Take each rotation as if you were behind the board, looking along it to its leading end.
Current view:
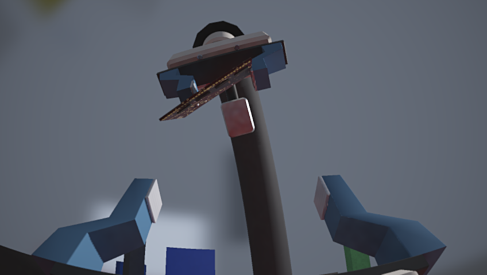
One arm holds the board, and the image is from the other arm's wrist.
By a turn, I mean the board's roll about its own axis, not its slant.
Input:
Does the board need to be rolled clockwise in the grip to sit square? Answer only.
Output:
No
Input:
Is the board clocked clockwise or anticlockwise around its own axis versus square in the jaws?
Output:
Clockwise
